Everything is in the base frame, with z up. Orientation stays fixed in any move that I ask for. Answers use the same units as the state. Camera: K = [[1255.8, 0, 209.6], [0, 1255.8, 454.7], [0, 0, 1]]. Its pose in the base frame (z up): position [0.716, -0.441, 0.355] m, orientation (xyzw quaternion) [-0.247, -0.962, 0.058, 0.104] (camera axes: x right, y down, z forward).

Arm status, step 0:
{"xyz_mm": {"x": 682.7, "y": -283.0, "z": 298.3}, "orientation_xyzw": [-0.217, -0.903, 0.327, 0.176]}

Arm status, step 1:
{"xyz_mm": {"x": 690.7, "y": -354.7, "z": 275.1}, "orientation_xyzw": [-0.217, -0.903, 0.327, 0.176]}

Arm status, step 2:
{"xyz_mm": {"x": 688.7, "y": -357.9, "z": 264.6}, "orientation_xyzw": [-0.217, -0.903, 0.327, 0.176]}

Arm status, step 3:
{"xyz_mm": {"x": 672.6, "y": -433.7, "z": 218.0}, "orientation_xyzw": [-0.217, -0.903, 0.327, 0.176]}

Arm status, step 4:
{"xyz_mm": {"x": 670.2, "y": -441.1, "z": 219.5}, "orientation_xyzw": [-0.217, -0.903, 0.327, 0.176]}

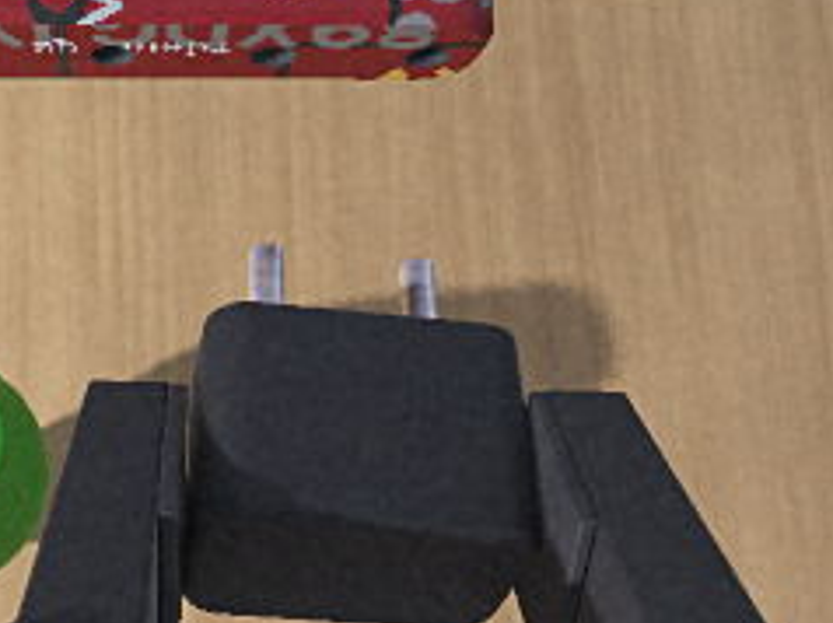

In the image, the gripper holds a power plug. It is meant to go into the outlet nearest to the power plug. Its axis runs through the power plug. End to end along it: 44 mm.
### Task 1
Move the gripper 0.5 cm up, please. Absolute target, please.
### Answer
{"x": 670.2, "y": -441.1, "z": 224.5}

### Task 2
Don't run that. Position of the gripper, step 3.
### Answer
{"x": 672.6, "y": -433.7, "z": 218.0}

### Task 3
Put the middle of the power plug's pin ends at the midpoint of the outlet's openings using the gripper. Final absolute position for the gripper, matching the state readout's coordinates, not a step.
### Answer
{"x": 659.8, "y": -461.2, "z": 228.1}
